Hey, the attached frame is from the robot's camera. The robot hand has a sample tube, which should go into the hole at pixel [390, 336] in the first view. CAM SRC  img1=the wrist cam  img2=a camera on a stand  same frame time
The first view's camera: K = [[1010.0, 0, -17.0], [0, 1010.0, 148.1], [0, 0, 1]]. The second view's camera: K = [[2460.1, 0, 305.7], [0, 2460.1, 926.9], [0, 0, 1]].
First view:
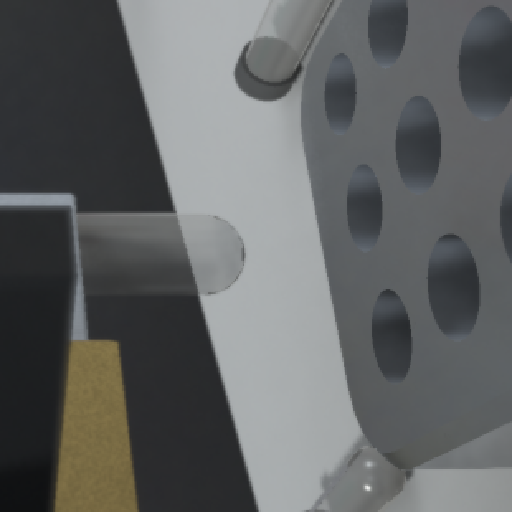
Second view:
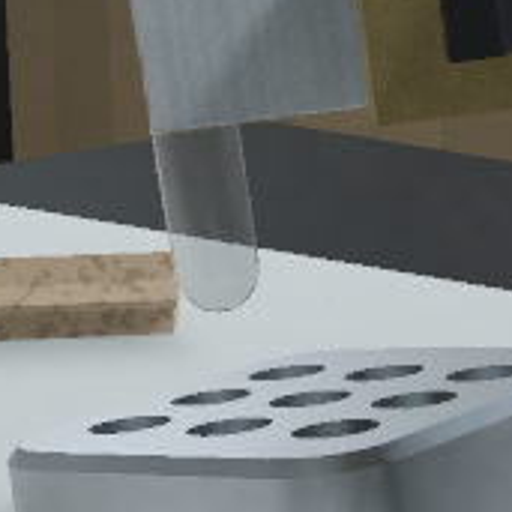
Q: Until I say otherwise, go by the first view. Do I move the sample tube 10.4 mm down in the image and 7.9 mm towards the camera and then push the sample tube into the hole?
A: Yes. It's already straight, so go ahead.
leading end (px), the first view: (243, 254)
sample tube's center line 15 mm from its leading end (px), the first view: (130, 254)
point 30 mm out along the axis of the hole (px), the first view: (148, 337)
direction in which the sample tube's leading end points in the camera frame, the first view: [1.00, 0.00, 0.00]
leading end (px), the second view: (223, 310)
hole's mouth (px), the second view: (335, 428)
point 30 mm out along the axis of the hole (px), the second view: (307, 183)
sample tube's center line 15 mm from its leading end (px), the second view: (204, 188)
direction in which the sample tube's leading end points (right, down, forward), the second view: [0.15, 0.91, 0.38]
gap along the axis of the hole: 15.6 mm
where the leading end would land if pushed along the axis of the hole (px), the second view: (239, 433)
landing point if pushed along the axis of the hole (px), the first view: (360, 253)
